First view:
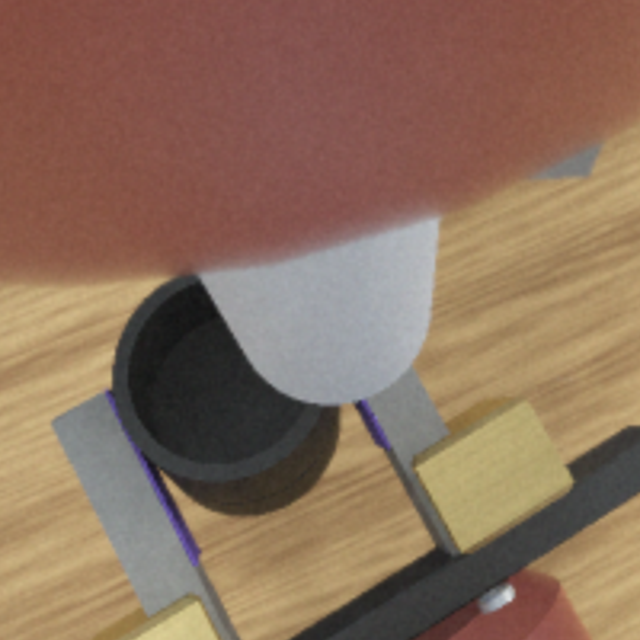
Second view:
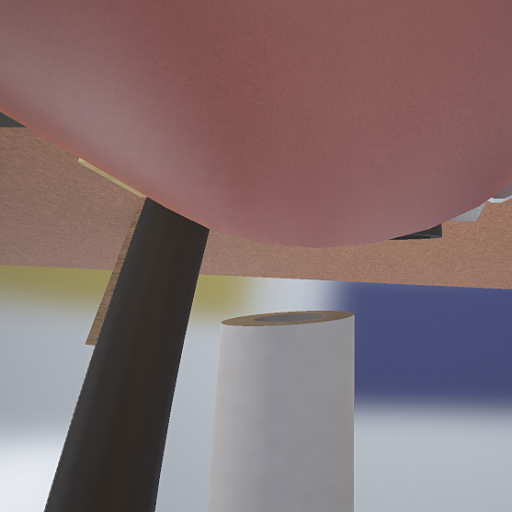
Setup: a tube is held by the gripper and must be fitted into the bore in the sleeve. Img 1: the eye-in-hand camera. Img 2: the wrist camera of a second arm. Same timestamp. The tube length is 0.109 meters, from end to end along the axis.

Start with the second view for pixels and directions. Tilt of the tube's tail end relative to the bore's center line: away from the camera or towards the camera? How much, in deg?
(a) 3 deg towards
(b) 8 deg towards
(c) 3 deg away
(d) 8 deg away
a

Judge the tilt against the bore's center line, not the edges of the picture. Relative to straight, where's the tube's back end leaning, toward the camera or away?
It's leaning toward the camera.

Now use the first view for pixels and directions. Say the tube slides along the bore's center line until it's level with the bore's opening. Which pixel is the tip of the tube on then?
(337,335)

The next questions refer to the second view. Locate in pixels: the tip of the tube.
(290,317)

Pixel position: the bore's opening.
(373,237)

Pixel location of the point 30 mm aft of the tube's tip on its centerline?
(284,492)

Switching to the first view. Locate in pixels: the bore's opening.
(221,368)

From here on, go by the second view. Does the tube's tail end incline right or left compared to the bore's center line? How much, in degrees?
right, 1 deg

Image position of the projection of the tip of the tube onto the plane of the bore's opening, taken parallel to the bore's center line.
(295,236)

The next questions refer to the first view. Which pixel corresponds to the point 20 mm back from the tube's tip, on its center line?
(324,265)

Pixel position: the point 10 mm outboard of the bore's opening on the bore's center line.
(212,350)

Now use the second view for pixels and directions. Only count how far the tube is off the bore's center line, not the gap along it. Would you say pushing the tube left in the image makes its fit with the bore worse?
Yes

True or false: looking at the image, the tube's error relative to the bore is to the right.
False

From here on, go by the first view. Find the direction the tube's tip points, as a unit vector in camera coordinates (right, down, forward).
[-0.01, 0.39, 0.92]

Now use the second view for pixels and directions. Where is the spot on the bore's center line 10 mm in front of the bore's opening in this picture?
(372,285)

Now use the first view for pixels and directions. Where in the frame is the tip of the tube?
(332,304)

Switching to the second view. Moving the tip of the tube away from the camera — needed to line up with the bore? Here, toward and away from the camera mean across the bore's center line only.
yes

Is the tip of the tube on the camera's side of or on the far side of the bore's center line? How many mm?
camera's side, 1.0 mm

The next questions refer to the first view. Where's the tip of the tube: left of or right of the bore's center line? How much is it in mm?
right, 15.6 mm

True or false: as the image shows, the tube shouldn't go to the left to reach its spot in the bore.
False
